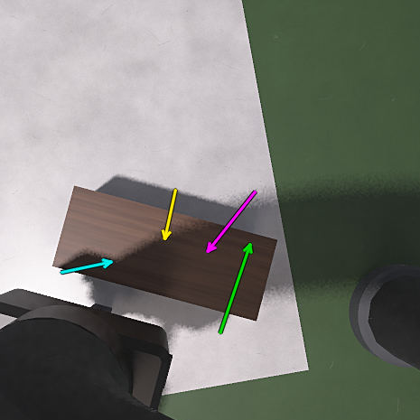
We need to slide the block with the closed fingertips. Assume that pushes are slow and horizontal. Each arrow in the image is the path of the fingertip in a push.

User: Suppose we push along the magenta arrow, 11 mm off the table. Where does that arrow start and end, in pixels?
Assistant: From (254, 192) to (207, 251)

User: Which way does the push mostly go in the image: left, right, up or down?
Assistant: down

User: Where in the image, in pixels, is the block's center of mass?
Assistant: (163, 250)

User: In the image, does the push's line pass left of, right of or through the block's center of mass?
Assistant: Right of it

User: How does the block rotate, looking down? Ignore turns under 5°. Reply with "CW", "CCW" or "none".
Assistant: CW
